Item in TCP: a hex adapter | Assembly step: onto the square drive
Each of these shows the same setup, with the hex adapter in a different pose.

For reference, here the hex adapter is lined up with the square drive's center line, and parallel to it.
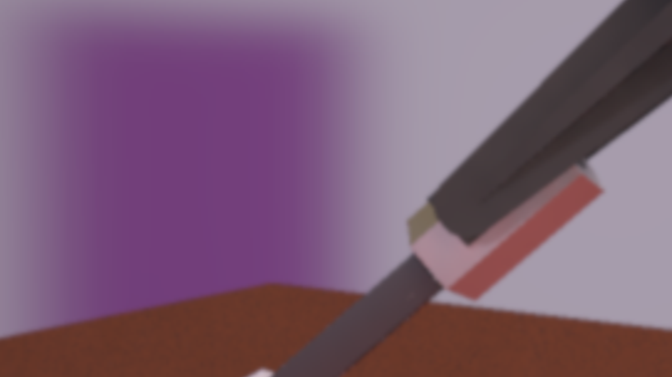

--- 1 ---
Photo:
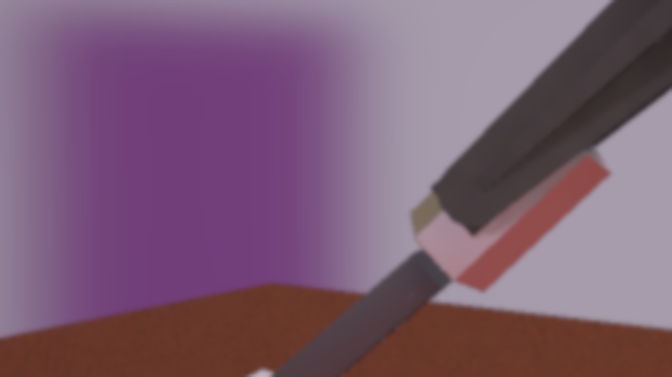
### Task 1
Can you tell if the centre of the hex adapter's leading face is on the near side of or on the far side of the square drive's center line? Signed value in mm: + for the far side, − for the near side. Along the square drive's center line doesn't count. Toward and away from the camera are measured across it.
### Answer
-4.9
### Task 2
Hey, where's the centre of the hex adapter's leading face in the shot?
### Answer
[446, 253]
